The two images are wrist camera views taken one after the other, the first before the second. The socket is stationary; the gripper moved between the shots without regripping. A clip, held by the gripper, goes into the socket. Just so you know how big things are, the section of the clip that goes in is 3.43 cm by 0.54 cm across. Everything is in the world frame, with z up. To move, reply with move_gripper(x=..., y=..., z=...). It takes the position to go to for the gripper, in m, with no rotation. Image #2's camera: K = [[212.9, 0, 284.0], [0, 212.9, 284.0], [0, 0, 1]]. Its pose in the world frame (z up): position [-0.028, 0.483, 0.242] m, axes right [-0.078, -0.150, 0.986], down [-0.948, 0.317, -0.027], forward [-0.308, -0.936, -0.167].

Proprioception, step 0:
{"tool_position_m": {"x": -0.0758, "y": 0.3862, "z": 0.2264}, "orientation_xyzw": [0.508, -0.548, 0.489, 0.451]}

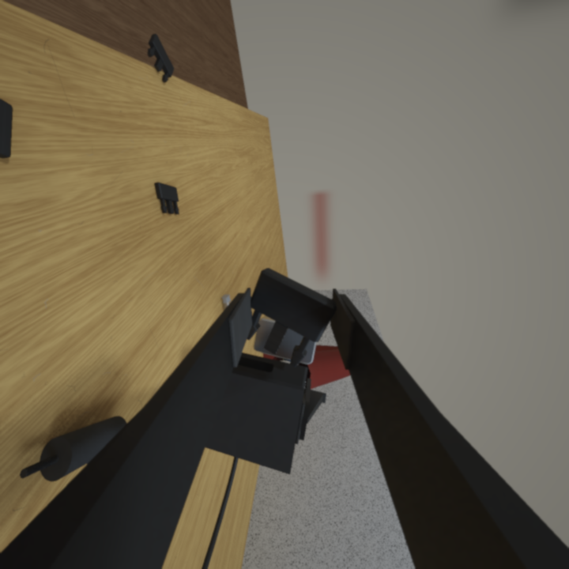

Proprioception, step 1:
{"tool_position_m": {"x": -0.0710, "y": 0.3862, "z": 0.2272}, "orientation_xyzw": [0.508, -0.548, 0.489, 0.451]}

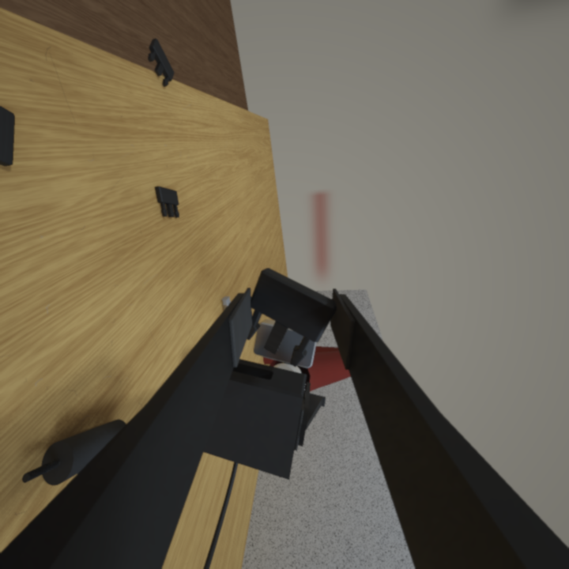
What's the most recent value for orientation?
[0.508, -0.548, 0.489, 0.451]
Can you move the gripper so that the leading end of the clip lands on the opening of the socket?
move_gripper(x=-0.0822, y=0.3882, z=0.2099)
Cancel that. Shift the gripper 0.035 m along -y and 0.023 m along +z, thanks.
move_gripper(x=-0.0710, y=0.3512, z=0.2502)
